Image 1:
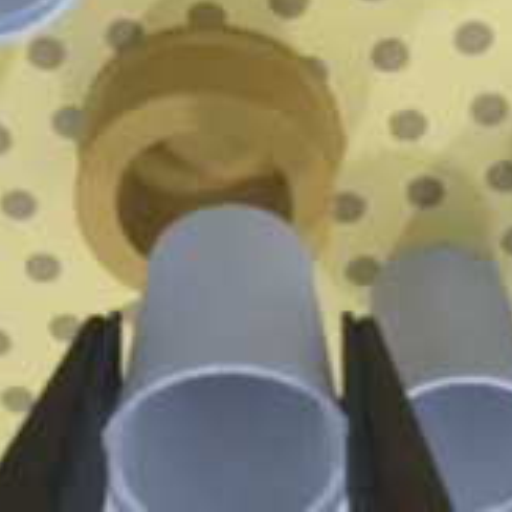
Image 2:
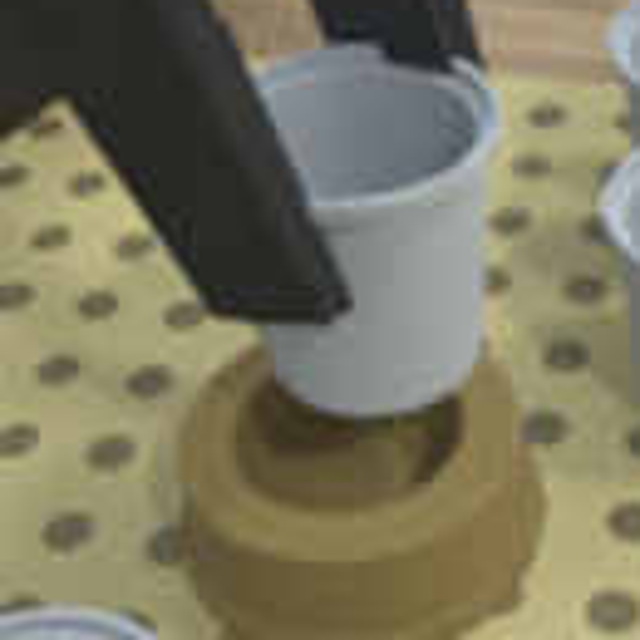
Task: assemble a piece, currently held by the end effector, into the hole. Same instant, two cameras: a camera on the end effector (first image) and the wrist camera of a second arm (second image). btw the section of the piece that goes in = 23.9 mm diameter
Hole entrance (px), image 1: (204, 206)
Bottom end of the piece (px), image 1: (229, 273)
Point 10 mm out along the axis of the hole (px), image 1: (199, 255)
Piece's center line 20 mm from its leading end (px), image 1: (228, 393)
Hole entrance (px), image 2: (346, 426)
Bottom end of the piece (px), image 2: (377, 344)
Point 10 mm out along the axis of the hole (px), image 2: (336, 363)
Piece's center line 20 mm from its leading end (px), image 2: (360, 201)
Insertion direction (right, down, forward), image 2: [0.10, 0.78, 0.62]
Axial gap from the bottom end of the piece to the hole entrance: 10.3 mm
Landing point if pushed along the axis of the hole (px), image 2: (387, 409)
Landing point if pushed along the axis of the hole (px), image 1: (232, 222)
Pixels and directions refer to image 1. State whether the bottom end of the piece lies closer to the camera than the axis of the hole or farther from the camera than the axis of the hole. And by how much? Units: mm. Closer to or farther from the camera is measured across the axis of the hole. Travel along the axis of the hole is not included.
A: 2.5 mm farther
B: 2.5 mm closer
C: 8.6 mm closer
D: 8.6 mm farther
A
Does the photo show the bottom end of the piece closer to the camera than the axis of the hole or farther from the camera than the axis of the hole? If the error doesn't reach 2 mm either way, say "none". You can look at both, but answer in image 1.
Farther
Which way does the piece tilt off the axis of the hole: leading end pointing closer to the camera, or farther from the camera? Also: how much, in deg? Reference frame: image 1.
0 deg
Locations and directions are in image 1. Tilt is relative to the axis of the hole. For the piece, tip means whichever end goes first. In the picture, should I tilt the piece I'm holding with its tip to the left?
No
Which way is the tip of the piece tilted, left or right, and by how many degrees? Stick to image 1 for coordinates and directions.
Left, 2 degrees
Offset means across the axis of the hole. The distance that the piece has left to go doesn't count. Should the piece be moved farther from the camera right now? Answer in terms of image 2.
No
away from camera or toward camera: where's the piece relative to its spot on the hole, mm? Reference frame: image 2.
away from camera, 1.8 mm
